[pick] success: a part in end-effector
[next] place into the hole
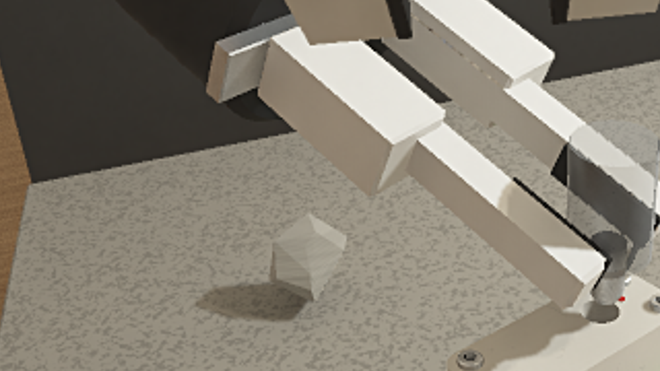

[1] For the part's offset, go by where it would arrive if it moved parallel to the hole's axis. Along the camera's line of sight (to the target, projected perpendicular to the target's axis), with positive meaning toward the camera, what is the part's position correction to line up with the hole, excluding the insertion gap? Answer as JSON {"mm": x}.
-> {"mm": -2}
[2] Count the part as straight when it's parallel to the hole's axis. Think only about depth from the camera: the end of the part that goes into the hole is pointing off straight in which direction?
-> Away from the camera
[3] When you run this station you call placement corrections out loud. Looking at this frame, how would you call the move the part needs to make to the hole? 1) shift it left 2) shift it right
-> 1
